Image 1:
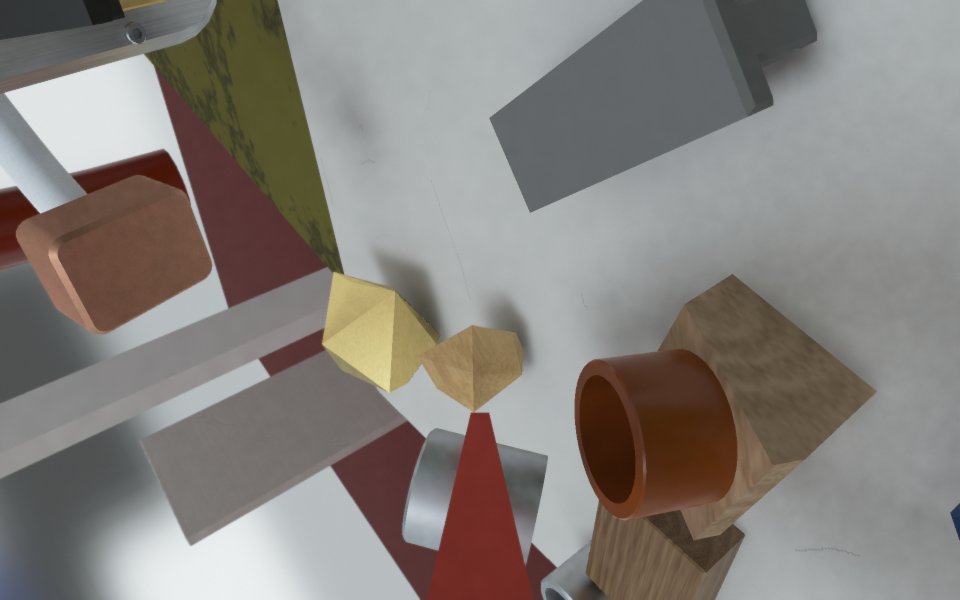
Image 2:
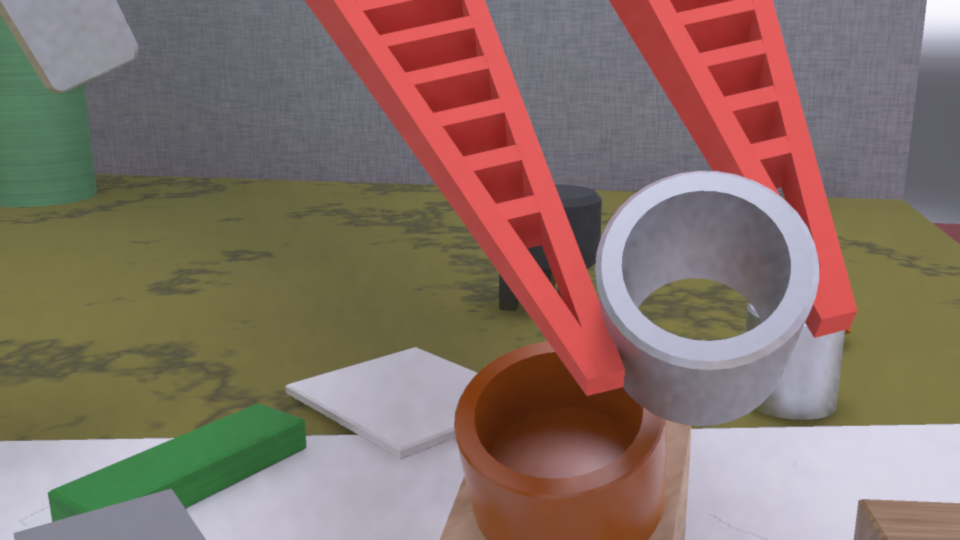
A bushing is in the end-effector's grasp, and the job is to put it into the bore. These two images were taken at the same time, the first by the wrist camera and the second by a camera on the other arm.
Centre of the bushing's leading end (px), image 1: (535, 513)
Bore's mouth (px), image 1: (604, 438)
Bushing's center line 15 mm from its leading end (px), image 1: (469, 495)
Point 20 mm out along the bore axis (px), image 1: (512, 453)
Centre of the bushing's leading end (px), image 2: (695, 339)
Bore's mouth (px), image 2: (557, 410)
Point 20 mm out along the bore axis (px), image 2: (545, 313)
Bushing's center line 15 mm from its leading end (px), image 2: (700, 300)
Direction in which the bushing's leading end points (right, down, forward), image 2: [0.18, 0.39, 0.90]
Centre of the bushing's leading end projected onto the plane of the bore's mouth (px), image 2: (694, 399)
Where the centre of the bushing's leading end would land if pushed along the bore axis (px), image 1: (588, 503)
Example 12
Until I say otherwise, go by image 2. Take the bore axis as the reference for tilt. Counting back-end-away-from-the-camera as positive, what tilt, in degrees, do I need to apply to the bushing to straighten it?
28 degrees
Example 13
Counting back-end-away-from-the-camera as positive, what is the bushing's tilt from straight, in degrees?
-28 degrees
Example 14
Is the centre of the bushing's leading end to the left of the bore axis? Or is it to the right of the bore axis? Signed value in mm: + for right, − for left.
+20.9
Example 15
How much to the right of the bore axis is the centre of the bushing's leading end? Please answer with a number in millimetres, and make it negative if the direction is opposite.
+20.9
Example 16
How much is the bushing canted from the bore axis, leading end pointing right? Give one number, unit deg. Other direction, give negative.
+1
